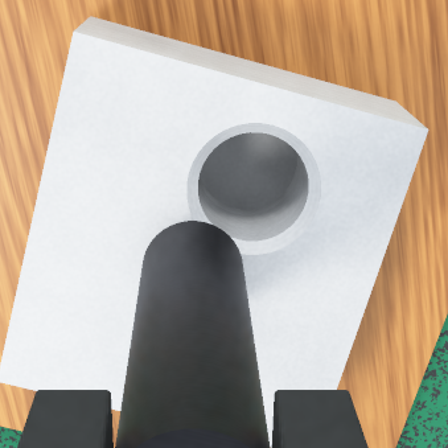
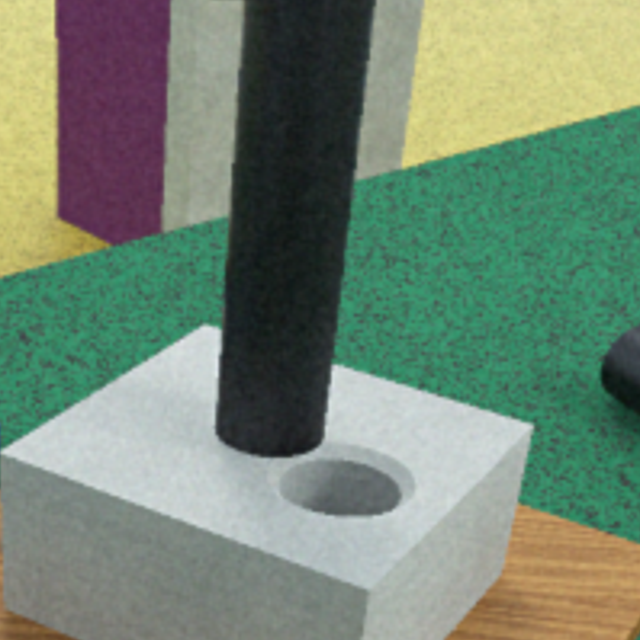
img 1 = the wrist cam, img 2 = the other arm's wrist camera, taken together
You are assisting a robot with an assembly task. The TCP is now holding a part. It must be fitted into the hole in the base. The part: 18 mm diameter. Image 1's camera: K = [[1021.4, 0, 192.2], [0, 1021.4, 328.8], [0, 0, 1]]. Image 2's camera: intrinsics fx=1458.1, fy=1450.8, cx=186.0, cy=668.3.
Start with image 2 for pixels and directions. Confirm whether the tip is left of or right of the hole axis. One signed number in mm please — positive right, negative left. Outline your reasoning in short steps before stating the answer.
Tip at [269, 431], hole at [341, 478]
Gap along the axis ≈ 0.1 mm
Pushed straight in, it lands at [269, 432]
Its miss has a component of 76.4 px left
Scale that way ≈ 6.28 px/mm
Offset = 76.4 / 6.28 = 12.2 mm
=> -12.2
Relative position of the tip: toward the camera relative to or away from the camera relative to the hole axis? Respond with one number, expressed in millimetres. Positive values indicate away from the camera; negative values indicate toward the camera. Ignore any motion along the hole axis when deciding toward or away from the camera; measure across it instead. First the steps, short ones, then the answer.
Image 2: tip at [269, 431], hole at [341, 478]
Image 1: tip at [192, 269], hole at [253, 190]
Let g be the gap along the axis, d the offset away from image 2's camera, and s the offset to the right in image 2
s ≈ -12.2 mm
In image 2 it looks 6.3 mm out along the axis: 0.87 g + 0.49 d + 0.01 s = 6.3
In image 1 it looks -13.7 mm across the axis (right is positive): -1.0 d + 0.06 s = -13.7
Solving: g = 0.1 mm, d = 13.0 mm
=> +13.0
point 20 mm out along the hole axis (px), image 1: [261, 221]
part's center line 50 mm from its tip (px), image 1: [192, 388]
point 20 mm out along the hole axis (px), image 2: [356, 360]
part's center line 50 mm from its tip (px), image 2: [298, 118]
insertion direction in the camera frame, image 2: [-0.05, 0.80, 0.60]
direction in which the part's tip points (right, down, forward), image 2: [-0.05, 0.80, 0.60]
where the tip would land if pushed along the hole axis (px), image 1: [192, 269]
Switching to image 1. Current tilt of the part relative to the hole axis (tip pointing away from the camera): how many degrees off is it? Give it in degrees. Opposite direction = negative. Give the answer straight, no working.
0
